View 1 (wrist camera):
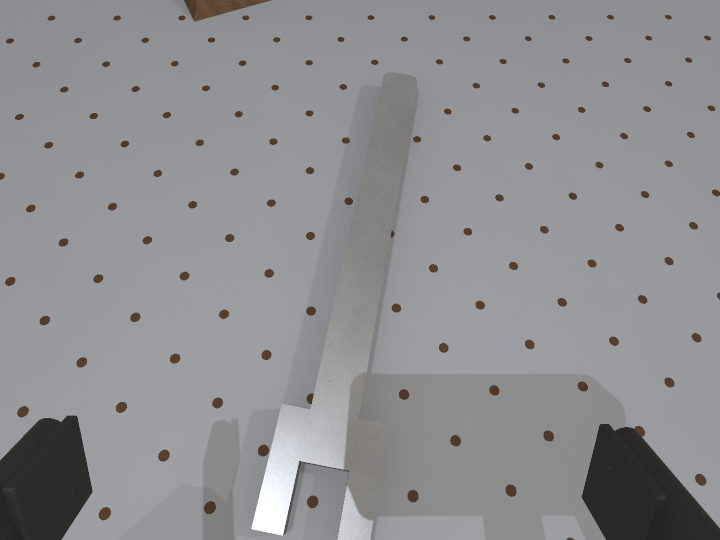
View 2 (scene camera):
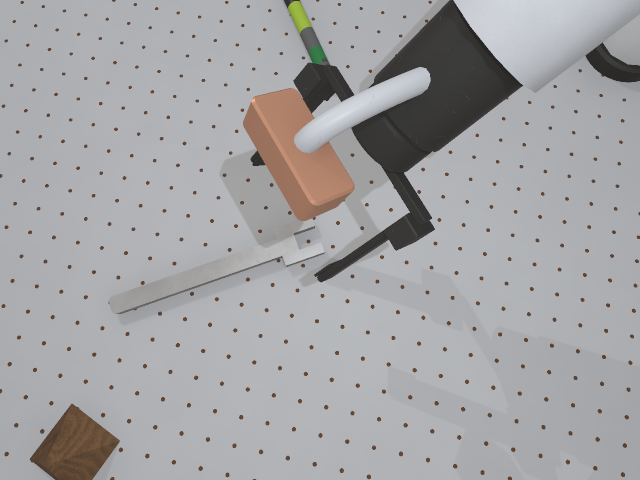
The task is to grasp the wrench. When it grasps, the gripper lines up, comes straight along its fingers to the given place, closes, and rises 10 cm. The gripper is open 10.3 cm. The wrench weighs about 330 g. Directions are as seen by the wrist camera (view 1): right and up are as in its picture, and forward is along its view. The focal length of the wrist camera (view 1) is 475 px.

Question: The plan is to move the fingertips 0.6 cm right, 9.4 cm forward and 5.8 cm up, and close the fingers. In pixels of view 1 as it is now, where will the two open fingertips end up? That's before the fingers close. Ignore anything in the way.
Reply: (236, 216) and (492, 223)

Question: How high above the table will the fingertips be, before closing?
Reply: 2.1 cm

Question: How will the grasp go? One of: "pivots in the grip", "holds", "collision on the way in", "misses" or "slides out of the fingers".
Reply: misses

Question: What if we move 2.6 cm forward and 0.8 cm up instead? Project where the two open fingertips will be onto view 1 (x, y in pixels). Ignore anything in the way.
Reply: (143, 382) and (542, 389)

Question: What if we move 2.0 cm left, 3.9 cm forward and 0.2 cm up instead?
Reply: (96, 394) and (456, 400)

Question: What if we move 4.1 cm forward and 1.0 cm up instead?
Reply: (168, 365) and (522, 371)
